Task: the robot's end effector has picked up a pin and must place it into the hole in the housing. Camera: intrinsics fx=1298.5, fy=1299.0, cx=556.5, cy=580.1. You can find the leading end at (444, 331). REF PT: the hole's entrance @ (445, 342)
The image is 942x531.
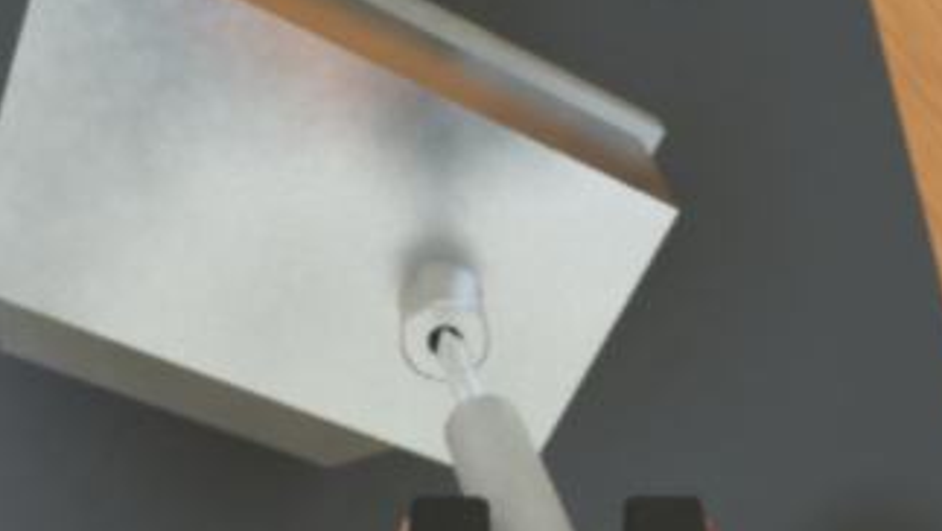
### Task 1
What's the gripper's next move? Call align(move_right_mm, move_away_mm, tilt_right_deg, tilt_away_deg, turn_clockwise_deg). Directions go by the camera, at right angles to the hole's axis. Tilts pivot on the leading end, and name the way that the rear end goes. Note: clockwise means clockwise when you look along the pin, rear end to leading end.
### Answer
align(0.0, 2.4, -7, 0, 0)
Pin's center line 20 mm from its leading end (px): (479, 419)
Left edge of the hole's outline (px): (428, 344)
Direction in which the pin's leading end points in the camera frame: [-0.24, -0.59, 0.77]
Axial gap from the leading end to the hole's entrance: 2 mm
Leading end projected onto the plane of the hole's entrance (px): (443, 324)
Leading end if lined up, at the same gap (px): (446, 350)
